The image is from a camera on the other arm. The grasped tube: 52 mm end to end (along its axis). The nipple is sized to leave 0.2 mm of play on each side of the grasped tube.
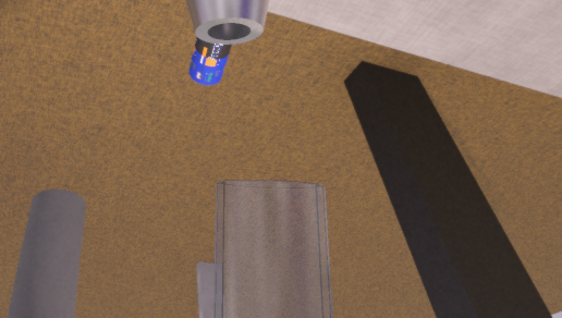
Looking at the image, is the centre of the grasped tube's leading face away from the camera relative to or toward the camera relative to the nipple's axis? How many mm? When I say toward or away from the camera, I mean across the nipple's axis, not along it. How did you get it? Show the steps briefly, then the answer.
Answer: Leading end at [269, 184], nipple at [229, 31]
Gap along the axis ≈ 25.3 mm
Pushed straight on, it lands at [260, 46]
Its miss has a component of 16.3 px away from the camera
Scale that way ≈ 2.06 px/mm
Offset = 16.3 / 2.06 = 7.9 mm
Answer: 7.9 mm away
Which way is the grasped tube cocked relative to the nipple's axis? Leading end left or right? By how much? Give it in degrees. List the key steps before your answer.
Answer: Leading end at [269, 184]
10 mm back along its center line: [270, 247]
If it were straight, that would be at [273, 247]
The difference has a component of 2.9 px left
At about 6.23 px/mm, that's 2.9 / 6.23 = 0.5 mm
Its rear end leans asin(0.5 / 10) = 3° that way, so its leading end points right
Answer: 3° right
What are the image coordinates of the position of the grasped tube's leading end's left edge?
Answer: [216, 182]
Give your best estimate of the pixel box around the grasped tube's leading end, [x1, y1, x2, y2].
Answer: [216, 179, 324, 188]
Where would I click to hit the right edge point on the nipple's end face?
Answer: [263, 29]
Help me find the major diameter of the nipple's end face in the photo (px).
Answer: 68
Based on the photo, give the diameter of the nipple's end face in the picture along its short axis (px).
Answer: 27
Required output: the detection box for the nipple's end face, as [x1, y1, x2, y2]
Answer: [195, 17, 263, 44]
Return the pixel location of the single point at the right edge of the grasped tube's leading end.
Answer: [324, 186]
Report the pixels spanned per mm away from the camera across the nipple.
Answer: 2.3
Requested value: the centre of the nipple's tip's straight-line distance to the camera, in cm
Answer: 8.1 cm
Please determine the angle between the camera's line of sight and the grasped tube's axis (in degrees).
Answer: 86
